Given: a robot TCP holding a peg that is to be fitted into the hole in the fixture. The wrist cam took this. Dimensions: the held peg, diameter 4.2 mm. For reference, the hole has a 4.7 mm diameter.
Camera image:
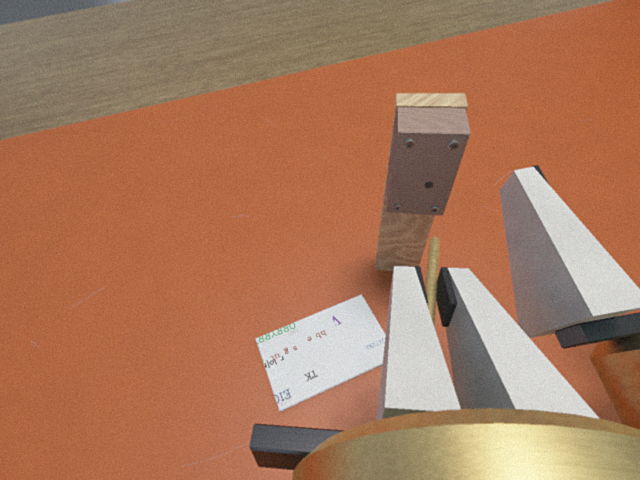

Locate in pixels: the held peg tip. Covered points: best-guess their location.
(435, 237)

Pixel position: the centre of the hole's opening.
(429, 185)

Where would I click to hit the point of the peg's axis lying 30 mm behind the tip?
(430, 291)

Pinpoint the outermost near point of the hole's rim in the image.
(428, 181)

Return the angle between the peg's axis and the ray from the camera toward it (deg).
41 deg

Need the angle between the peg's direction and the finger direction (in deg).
13 deg

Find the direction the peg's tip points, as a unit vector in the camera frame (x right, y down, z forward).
[0.31, -0.66, 0.69]

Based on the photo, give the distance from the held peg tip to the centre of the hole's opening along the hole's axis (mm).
34.7 mm

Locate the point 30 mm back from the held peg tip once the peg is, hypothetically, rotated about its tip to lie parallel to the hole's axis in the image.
(440, 299)

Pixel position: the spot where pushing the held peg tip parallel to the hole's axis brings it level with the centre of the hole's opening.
(430, 181)

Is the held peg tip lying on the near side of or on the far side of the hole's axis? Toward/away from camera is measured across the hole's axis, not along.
near side

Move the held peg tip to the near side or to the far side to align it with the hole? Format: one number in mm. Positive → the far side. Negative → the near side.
2.3

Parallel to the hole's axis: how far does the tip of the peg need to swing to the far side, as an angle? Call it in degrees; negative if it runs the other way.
-10

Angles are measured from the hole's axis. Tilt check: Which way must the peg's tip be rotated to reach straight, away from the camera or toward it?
The tip must be rotated 10° toward the camera.

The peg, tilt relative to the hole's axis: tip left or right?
right

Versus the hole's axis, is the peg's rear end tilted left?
yes
